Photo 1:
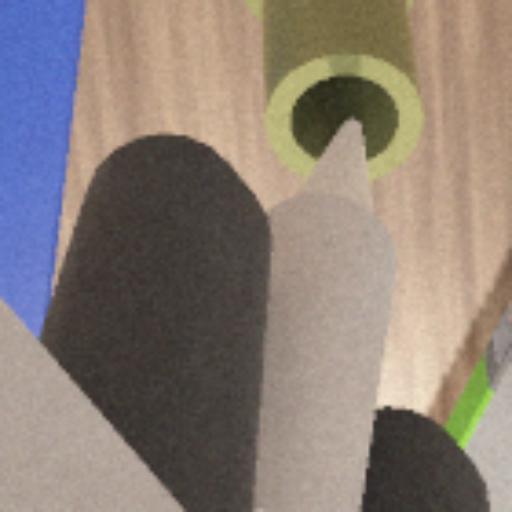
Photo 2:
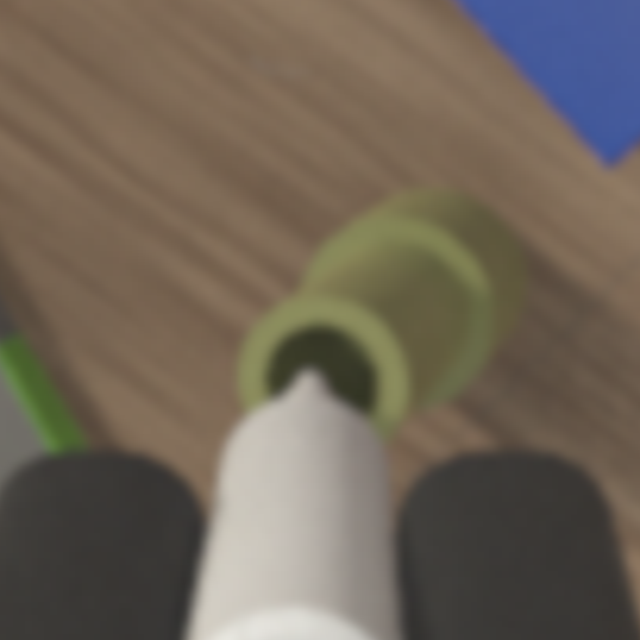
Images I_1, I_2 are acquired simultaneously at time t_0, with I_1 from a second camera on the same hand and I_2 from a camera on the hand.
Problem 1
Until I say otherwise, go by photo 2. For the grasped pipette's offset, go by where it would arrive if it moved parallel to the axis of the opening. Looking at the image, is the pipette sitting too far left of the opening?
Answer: Yes
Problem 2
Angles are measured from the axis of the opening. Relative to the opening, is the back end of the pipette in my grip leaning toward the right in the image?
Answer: Yes
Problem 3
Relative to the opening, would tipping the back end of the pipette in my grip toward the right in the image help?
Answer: No
